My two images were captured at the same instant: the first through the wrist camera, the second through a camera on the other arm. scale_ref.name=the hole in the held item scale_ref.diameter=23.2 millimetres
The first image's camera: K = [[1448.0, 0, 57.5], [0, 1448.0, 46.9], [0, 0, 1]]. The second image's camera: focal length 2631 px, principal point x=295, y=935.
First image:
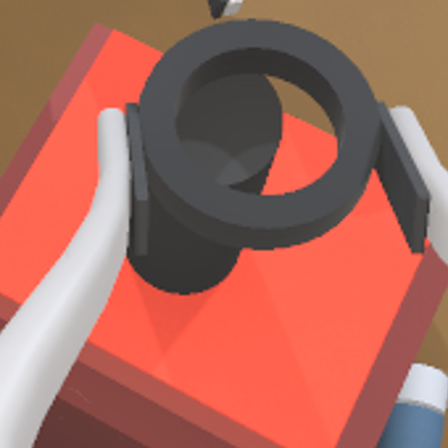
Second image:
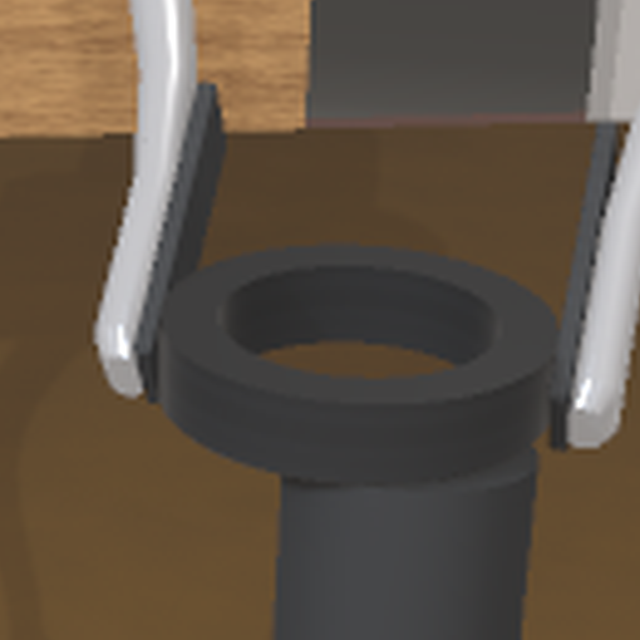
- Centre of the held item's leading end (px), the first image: x=254, y=143
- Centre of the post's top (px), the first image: x=210, y=117
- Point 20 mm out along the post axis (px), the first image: x=224, y=56
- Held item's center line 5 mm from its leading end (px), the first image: x=258, y=126
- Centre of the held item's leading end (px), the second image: x=355, y=398
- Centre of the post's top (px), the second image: x=411, y=448
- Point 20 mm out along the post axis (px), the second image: x=430, y=203
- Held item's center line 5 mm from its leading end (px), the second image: x=358, y=342
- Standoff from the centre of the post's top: 2.1 mm
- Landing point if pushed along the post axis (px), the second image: x=353, y=422
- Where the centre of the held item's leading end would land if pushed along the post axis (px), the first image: x=252, y=149
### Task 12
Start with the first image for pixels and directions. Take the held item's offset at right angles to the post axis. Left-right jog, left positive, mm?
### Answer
7.0 mm
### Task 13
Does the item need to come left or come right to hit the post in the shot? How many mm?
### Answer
Left, 7.0 mm
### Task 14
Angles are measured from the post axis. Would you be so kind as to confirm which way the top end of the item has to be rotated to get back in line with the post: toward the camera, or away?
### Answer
Toward
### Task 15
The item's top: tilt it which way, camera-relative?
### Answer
Toward the camera.
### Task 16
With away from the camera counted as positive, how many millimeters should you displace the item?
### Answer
3.1 mm
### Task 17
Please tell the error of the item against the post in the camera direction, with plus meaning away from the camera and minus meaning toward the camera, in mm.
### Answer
-3.1 mm
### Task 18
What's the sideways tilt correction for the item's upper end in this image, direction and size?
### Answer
Right, 3°
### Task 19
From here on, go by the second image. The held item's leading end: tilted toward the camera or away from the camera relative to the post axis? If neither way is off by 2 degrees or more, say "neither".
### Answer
Away
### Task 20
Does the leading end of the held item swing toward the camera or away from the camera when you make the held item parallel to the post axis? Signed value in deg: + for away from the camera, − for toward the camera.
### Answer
-7
